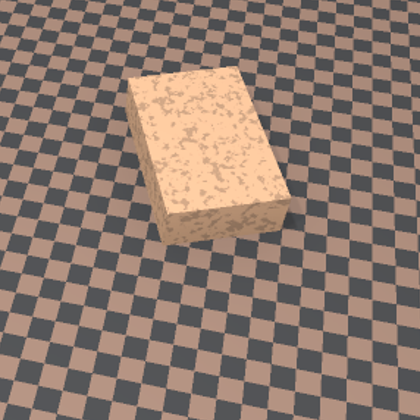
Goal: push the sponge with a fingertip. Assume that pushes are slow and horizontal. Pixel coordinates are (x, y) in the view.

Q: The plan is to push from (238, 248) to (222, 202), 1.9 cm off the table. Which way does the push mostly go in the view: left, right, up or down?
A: up

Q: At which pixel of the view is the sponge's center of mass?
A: (201, 151)

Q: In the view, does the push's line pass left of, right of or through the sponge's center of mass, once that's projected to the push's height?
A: Through it

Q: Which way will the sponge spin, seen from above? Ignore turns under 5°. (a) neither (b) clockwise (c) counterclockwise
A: a
